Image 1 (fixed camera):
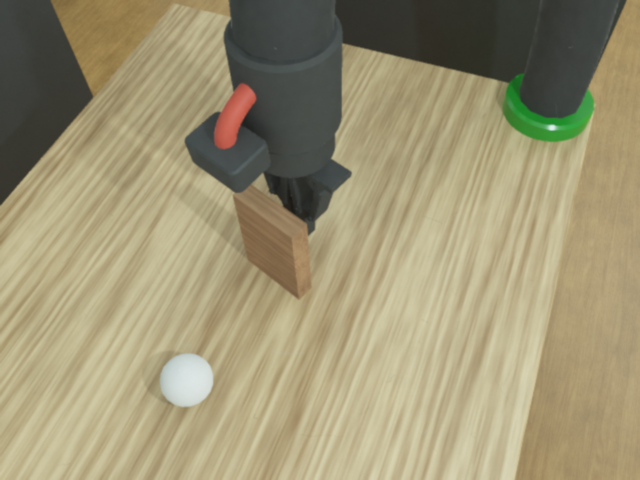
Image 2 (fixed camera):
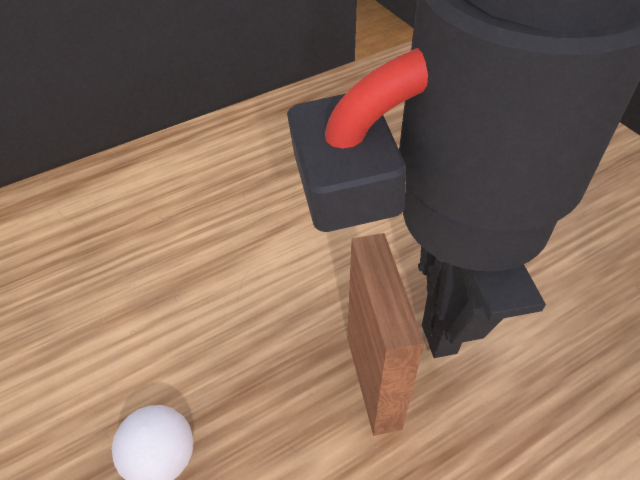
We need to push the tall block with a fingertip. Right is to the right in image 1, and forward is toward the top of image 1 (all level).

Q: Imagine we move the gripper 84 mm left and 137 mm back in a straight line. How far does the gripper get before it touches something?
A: About 25 mm
